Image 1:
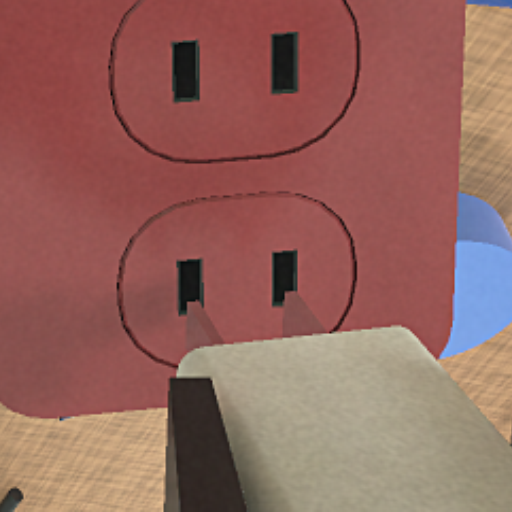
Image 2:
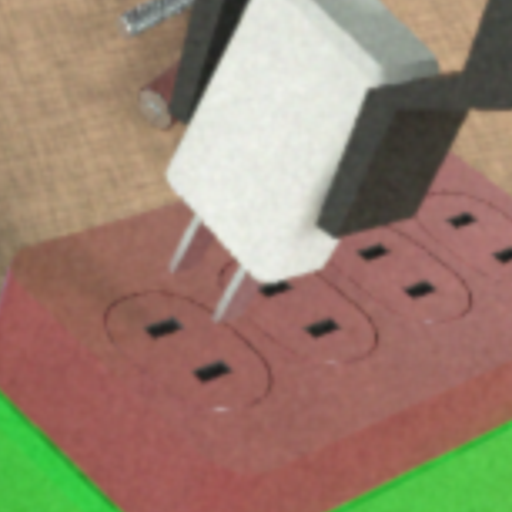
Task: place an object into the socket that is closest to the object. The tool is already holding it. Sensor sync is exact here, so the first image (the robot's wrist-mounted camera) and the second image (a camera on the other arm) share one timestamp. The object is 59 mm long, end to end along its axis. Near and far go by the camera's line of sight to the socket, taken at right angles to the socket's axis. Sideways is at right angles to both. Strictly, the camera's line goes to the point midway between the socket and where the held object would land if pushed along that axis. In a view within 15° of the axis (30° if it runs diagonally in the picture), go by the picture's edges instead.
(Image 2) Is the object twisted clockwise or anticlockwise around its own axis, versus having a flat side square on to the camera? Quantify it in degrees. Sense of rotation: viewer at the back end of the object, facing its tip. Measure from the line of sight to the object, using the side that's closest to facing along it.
32° clockwise
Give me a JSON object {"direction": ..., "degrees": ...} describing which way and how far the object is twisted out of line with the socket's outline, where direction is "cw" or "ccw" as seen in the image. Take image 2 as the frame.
{"direction": "cw", "degrees": 3}
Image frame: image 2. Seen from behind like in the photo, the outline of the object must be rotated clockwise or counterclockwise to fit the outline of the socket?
counterclockwise
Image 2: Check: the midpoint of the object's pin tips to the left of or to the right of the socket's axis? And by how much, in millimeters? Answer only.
1 mm left
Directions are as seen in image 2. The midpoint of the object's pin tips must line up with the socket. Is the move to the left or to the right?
Right
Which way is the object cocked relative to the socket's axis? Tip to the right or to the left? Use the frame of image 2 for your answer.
Left
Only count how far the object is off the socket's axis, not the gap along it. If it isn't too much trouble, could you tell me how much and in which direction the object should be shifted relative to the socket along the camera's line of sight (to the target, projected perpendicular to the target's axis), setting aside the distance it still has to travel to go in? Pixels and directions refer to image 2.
3 mm toward the camera
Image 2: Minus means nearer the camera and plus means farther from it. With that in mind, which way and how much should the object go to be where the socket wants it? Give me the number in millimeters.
-3 mm
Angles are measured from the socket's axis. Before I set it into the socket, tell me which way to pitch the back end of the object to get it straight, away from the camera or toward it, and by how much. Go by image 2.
Away from the camera by 3°
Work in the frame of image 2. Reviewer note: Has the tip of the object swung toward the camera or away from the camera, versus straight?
The tip has swung 3° away from the camera.
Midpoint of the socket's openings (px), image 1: (237, 283)
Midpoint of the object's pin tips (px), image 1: (239, 317)
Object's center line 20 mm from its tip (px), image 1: (304, 414)
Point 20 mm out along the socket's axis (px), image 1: (279, 371)
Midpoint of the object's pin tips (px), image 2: (203, 293)
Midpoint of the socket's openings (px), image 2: (188, 349)
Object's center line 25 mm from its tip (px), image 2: (263, 184)
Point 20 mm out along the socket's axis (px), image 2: (225, 259)
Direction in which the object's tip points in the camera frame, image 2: [-0.31, 0.65, 0.70]
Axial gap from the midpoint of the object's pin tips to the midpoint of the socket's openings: 10 mm
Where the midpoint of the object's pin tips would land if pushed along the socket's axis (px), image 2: (185, 339)
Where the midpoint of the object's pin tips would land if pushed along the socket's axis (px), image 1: (220, 274)
